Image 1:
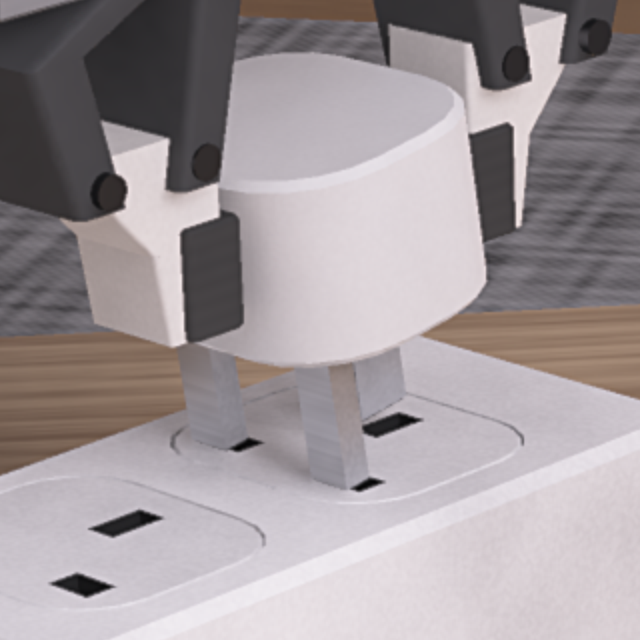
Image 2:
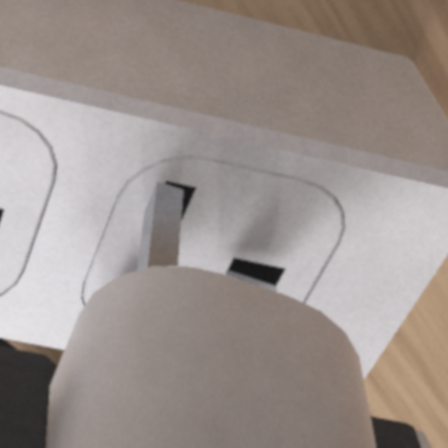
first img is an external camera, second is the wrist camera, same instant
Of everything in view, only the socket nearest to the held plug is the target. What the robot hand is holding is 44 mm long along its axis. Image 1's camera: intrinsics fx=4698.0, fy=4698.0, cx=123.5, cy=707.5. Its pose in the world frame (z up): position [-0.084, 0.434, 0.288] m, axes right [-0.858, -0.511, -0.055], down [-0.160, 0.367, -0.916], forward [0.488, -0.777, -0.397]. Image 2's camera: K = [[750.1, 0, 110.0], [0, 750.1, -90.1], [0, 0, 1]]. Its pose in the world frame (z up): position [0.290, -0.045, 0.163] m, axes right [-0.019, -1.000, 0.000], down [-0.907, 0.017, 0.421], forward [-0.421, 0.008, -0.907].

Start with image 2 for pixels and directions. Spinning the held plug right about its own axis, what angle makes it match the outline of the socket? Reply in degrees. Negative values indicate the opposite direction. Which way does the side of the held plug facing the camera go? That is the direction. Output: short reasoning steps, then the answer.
Across its tip, its midline runs from [129, 245] to [271, 292]
Matched to the socket, that would run from [129, 245] to [271, 292]
So it's rolled about 0°
=> 0
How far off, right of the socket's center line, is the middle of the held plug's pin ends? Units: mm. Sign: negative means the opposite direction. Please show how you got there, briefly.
Tip at [200, 269], socket at [209, 263]
Gap along the axis ≈ 1.7 mm
Pushed straight in, it lands at [199, 259]
Its miss has a component of 9.9 px left
Scale that way ≈ 6.41 px/mm
Offset = 9.9 / 6.41 = 1.5 mm
=> -1.5
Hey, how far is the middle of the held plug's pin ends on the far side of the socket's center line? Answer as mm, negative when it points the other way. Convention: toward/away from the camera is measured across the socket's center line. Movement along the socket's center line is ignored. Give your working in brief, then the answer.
Image 2: tip at [200, 269], socket at [209, 263]
Image 1: tip at [332, 431], socket at [346, 440]
Let g be the gap along the axis, d the offset away from image 2's camera, and s the offset to the right in image 2
s ≈ -1.5 mm
In image 2 it looks 0.6 mm out along the axis: 0.77 g + 0.64 d = 0.6
In image 1 it looks -1.6 mm across the axis (right is positive): 0.93 d + 0.37 s = -1.6
Solving: g = 1.7 mm, d = -1.1 mm
=> -1.1
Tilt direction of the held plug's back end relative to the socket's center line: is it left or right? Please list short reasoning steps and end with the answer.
Tip at [200, 269]
20 mm back along its center line: [196, 395]
If it were straight, that would be at [217, 400]
The difference has a component of 19.8 px left
At about 7.72 px/mm, that's 19.8 / 7.72 = 2.6 mm
Its back end leans asin(2.6 / 20) = 7° that way, so its tip points right
=> left
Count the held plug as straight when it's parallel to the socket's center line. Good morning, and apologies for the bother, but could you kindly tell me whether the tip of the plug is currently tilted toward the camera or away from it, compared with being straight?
Away
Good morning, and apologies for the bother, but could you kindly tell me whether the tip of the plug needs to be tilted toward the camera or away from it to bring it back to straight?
Toward
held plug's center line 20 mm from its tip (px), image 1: [311, 288]
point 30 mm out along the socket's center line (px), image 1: [337, 215]
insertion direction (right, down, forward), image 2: [0.00, -0.42, 0.91]
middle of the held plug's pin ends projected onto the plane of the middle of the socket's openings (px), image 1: [333, 443]
